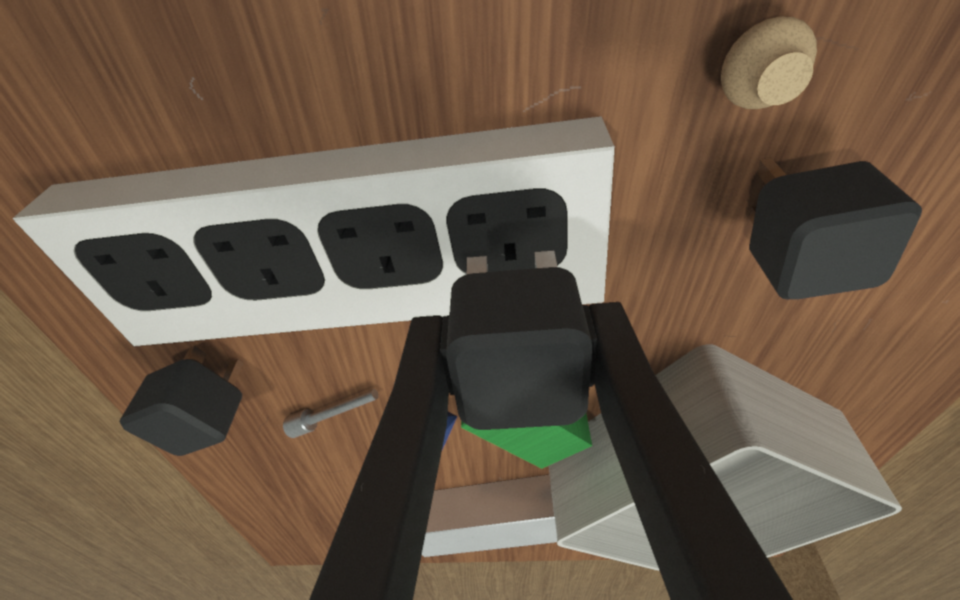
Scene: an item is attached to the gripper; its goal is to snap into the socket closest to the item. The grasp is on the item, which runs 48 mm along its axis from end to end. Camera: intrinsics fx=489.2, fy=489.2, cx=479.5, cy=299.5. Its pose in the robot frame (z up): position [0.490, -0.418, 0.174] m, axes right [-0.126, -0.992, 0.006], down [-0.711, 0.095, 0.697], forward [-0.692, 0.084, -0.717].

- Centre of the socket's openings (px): [508, 236]
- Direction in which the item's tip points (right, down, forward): [0.00, -0.64, 0.77]
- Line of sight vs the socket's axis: 36.9°

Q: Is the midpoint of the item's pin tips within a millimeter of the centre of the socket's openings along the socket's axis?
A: No
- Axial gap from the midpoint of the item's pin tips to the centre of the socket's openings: 25.5 mm
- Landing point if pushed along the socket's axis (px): [508, 236]

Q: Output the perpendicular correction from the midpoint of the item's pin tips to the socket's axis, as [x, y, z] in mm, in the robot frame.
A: [-0.2, 0.1, 0.0]

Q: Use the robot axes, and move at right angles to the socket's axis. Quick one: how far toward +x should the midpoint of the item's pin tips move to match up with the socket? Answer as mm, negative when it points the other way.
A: -0.2

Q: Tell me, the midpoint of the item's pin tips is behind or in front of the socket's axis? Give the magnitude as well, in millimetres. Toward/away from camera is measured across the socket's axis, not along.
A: In front, 0.2 mm

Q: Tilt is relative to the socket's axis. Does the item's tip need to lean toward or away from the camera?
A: It needs to lean toward the camera.

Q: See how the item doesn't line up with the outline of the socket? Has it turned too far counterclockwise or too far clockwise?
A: clockwise

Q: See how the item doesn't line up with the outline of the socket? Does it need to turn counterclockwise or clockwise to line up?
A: counterclockwise
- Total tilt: 4.4°
